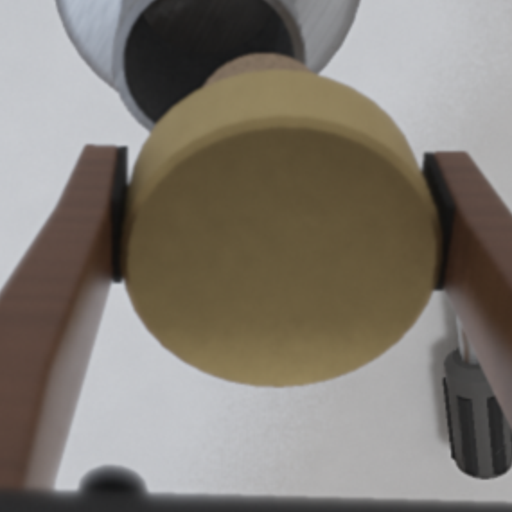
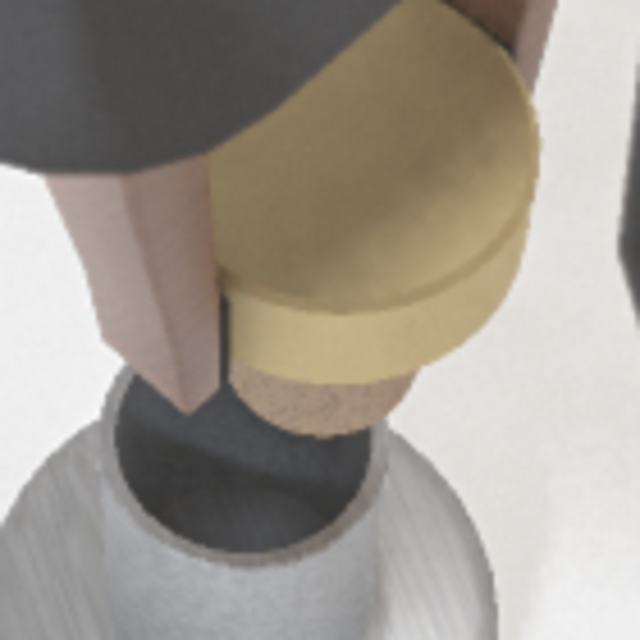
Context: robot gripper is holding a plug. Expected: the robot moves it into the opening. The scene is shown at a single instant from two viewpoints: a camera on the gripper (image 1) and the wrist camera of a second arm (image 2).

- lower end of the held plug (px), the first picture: (262, 117)
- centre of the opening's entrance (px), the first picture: (208, 64)
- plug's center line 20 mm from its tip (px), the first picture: (269, 172)
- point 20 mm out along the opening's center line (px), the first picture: (209, 110)
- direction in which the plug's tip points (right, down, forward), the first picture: [0.03, -0.47, 0.88]
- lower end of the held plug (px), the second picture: (321, 347)
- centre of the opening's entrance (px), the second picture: (243, 435)
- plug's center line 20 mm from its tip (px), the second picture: (327, 260)
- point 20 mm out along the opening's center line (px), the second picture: (245, 355)
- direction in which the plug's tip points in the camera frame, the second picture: [0.06, 0.55, 0.83]
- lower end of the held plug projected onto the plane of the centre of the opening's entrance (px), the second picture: (316, 405)
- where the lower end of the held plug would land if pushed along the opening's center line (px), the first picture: (258, 83)

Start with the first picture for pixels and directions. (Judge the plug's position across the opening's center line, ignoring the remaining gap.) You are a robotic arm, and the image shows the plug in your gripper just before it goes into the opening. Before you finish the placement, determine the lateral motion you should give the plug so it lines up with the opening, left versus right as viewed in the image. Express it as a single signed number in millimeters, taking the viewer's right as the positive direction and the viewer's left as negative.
-8.7 mm

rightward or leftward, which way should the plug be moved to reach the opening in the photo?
leftward

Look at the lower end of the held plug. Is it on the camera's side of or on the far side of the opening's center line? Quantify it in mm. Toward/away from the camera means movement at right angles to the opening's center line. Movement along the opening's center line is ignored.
4.4 mm to the far side

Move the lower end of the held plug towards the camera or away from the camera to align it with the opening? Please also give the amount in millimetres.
4.4 mm towards

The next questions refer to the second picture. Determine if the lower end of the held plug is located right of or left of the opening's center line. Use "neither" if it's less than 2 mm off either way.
right
